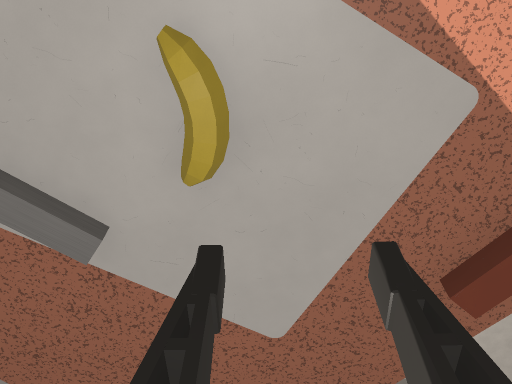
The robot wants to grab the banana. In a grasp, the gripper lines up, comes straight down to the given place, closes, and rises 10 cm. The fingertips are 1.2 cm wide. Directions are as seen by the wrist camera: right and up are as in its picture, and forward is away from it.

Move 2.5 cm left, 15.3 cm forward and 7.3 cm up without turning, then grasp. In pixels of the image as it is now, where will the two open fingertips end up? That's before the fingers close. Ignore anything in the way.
(202, 114) and (270, 113)

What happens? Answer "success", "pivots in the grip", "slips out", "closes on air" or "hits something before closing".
hits something before closing

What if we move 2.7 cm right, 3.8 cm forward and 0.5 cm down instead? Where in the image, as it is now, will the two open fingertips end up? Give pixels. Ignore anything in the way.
(299, 258) and (412, 256)

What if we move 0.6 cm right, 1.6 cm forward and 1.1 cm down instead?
(244, 288) and (374, 285)

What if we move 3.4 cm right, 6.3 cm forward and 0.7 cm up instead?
(309, 225) and (409, 223)

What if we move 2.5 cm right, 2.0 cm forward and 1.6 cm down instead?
(299, 297) and (425, 295)
